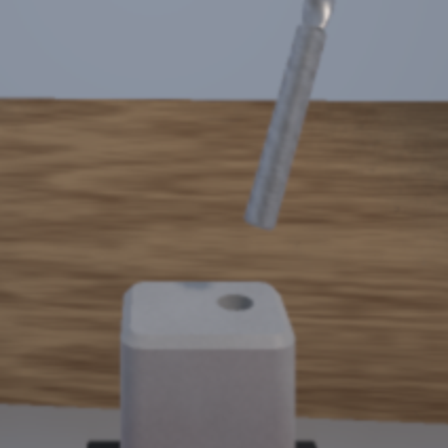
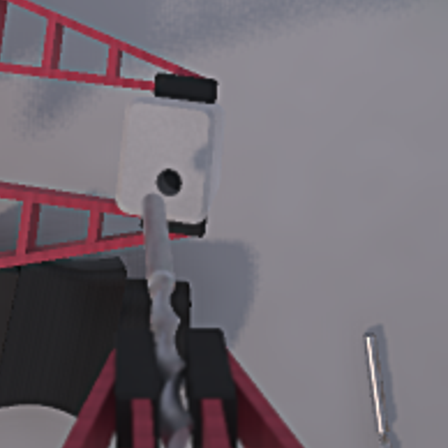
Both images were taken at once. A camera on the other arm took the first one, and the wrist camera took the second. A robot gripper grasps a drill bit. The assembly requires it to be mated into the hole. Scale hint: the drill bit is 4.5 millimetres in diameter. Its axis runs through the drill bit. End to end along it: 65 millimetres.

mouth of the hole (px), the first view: [235, 302]
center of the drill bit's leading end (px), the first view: [258, 226]
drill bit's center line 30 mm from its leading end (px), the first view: [313, 23]
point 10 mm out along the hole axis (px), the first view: [235, 233]
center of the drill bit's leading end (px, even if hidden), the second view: [152, 203]
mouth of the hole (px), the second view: [169, 182]
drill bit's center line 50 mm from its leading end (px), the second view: [169, 364]
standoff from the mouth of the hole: 12 mm
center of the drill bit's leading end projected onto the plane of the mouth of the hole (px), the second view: [159, 197]
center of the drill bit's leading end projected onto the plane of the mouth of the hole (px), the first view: [258, 307]
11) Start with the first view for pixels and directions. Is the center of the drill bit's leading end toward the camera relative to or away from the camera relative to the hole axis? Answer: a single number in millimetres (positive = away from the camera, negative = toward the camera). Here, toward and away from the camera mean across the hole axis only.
-1
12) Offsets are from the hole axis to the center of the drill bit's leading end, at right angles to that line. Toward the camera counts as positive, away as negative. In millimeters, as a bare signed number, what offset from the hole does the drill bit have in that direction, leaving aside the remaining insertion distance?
1
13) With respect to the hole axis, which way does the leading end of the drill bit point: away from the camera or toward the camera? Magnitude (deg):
toward, 13°
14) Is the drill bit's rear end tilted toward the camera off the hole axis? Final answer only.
no
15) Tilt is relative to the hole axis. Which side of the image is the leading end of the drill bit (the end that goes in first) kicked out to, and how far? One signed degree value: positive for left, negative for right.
16°
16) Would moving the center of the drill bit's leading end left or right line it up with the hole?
left
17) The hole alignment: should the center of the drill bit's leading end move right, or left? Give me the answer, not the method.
left
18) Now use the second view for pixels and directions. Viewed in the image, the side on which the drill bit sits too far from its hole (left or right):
Left
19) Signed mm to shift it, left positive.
-2 mm
